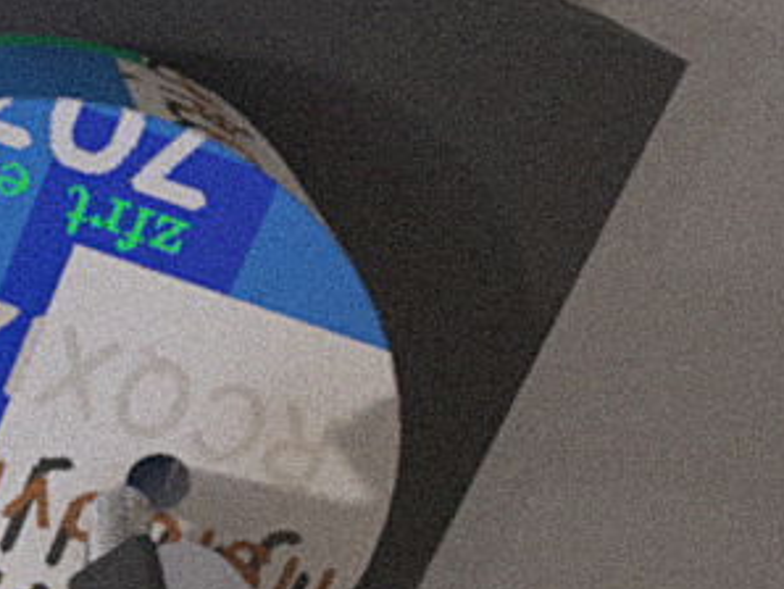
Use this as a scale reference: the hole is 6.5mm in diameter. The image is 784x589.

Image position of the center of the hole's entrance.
[158, 482]

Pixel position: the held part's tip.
[122, 510]

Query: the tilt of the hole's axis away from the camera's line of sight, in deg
33

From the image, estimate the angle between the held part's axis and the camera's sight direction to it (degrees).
36

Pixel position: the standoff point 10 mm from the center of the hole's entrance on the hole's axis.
[173, 542]

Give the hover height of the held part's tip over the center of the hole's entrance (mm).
4.8

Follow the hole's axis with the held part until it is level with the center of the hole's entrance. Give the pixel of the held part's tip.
[116, 482]

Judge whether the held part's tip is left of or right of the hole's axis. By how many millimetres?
4.0 mm left

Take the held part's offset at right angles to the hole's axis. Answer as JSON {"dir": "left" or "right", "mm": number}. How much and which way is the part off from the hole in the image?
{"dir": "left", "mm": 4.0}

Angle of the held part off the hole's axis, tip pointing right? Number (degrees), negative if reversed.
11

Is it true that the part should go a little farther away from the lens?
Yes
